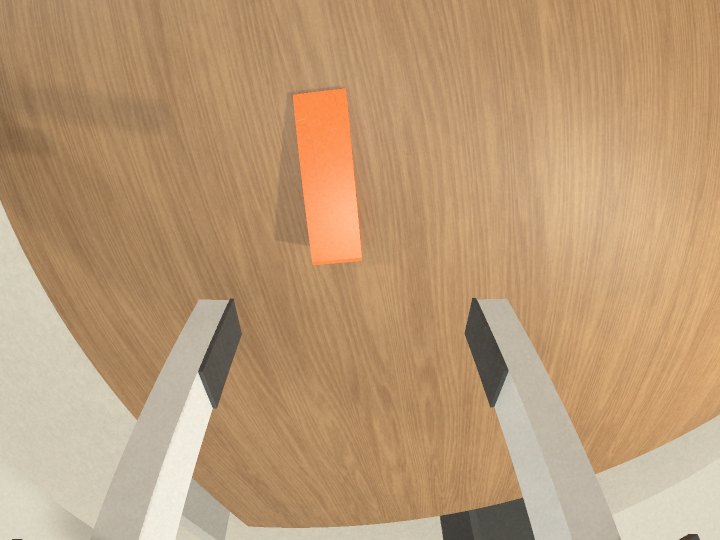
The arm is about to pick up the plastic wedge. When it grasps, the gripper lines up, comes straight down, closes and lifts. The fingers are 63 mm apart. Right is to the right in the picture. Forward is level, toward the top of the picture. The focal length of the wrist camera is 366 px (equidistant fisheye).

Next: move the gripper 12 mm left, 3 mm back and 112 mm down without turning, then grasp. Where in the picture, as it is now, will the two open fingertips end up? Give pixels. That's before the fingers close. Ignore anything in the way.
[274, 193] and [389, 192]

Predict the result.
It's held firmly, and lifts cleanly.

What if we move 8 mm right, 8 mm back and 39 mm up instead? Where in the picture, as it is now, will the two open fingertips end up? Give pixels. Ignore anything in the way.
[244, 458] and [534, 447]

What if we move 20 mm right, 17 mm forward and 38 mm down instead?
[317, 206] and [497, 209]

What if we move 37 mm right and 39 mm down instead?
[369, 248] and [531, 250]

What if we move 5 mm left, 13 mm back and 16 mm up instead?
[217, 391] and [456, 393]
